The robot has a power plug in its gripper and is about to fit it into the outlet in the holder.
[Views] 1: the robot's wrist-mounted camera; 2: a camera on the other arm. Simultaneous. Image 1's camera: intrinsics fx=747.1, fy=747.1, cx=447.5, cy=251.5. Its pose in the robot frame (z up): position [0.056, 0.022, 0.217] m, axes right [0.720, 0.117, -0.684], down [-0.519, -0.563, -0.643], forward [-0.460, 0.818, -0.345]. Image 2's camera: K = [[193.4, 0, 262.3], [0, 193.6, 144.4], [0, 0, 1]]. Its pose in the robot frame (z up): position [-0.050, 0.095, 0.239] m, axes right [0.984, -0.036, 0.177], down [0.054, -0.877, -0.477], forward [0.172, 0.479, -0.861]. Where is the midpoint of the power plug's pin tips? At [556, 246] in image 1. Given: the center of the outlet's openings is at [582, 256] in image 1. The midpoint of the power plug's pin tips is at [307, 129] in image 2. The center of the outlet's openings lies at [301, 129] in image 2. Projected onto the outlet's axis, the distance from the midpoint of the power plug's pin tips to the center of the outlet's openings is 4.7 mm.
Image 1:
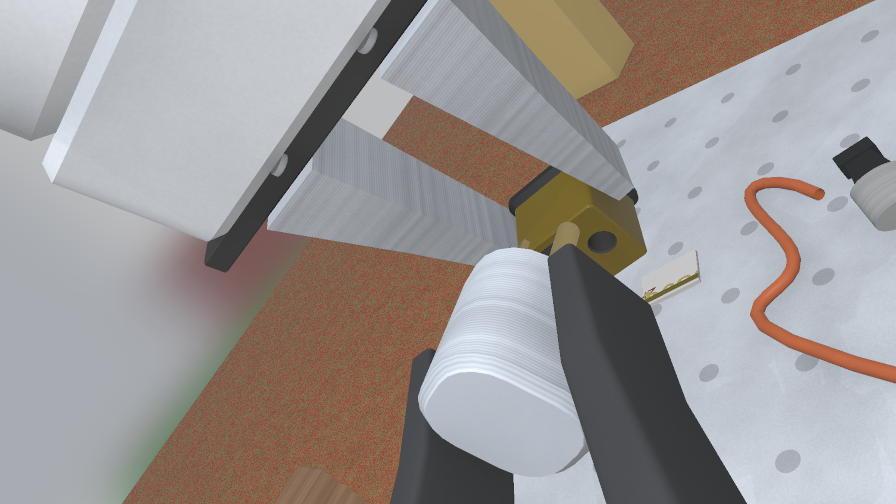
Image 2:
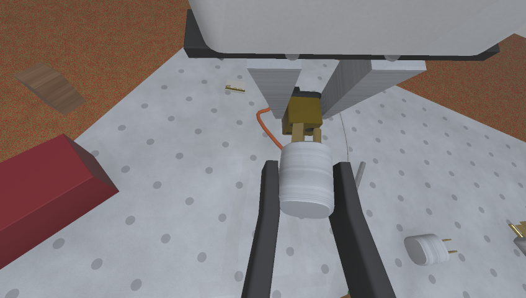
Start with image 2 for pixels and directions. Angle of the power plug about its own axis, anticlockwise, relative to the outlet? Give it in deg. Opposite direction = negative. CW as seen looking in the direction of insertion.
20
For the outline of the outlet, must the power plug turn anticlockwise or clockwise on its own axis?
clockwise
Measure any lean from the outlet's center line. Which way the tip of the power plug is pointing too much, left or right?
It points too much to the right.
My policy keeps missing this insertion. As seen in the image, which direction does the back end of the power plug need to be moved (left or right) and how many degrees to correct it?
Right, 6 degrees
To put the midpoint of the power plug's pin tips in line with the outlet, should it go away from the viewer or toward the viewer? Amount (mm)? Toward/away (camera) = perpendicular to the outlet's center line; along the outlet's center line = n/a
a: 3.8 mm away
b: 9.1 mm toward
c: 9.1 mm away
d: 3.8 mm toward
c
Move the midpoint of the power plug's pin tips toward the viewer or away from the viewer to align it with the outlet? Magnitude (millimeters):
away, 9.1 mm
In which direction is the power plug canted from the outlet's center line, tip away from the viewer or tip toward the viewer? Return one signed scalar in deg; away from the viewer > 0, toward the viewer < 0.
15
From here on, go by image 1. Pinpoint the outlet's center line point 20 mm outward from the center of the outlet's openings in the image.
[593, 318]
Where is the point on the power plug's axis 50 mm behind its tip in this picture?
[502, 426]
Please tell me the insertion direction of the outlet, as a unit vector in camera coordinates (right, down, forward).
[0.02, -0.65, 0.76]
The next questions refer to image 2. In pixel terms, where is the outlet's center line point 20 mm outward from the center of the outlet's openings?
[304, 157]
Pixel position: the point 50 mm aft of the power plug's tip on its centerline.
[304, 210]
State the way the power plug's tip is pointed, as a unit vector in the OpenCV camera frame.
[0.16, -0.82, 0.54]
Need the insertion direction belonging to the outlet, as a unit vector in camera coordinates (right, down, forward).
[-0.01, -0.93, 0.35]
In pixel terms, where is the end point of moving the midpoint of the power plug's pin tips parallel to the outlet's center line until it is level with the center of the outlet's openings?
[306, 123]
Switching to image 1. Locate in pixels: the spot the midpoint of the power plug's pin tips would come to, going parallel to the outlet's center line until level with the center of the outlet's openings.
[554, 233]
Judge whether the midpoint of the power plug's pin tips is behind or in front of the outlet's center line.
in front
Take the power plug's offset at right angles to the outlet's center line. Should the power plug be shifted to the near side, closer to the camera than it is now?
No
